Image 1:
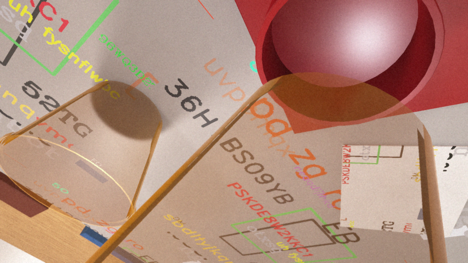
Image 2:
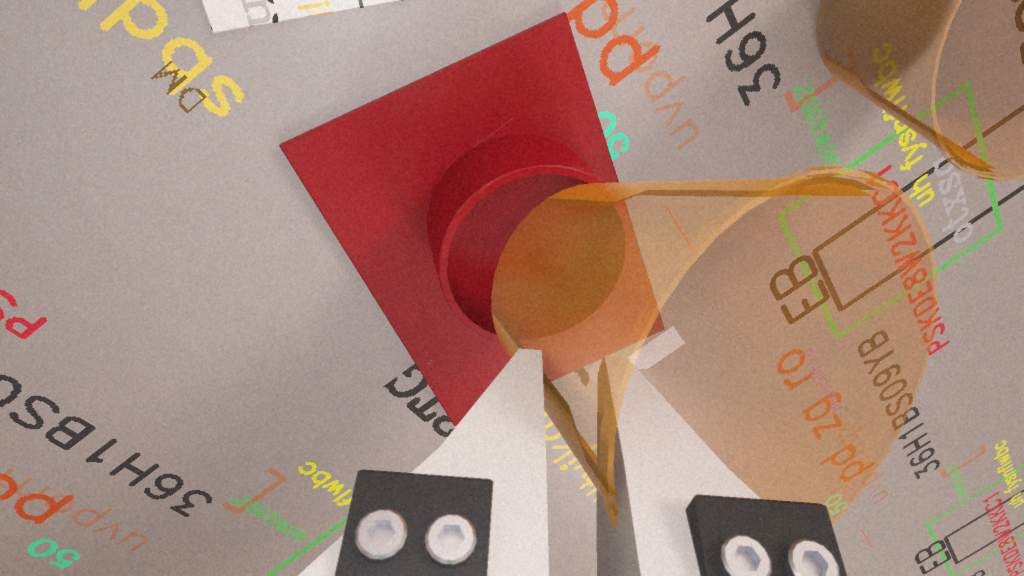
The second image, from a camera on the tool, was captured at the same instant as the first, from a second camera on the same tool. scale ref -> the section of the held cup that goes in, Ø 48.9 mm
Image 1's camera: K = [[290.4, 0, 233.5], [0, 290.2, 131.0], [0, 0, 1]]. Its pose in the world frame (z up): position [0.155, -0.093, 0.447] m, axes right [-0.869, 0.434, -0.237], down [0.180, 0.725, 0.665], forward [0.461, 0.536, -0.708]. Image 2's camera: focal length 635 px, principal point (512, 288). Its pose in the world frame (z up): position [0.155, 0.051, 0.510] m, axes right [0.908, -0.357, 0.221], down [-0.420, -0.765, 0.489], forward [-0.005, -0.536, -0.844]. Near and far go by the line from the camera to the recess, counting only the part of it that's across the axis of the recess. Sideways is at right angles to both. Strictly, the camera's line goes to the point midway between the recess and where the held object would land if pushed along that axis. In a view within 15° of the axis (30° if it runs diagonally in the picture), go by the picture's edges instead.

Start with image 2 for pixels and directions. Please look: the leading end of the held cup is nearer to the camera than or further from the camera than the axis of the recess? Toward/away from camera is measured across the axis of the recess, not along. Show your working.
Image 2: leading end at (584, 286), recess at (538, 262)
Image 1: leading end at (327, 142), recess at (340, 60)
Let g be the gap along the axis, d the offset away from image 2's camera, and s the offset to the right in image 2
s ≈ 6.8 mm
In image 2 it looks 10.2 mm out along the axis: 0.52 g + 0.85 d - 0.03 s = 10.2
In image 1 it looks 21.7 mm out along the axis: 0.48 g - 0.83 d + 0.27 s = 21.7
Solving: g = 30.4 mm, d = -6.4 mm
Answer: nearer
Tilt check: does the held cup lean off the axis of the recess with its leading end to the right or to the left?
left
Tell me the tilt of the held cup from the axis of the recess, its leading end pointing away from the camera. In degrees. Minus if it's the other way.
+1
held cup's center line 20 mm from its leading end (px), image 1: (302, 204)
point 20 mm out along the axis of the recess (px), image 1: (342, 96)
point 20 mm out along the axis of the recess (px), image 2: (558, 297)
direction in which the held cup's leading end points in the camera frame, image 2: [-0.46, -0.29, 0.84]
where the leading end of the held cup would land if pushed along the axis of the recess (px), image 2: (549, 233)
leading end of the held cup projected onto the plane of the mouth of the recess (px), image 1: (328, 83)
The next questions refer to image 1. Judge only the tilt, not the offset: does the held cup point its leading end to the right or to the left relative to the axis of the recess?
right
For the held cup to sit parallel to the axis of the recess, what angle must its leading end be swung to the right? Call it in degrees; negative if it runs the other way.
-16
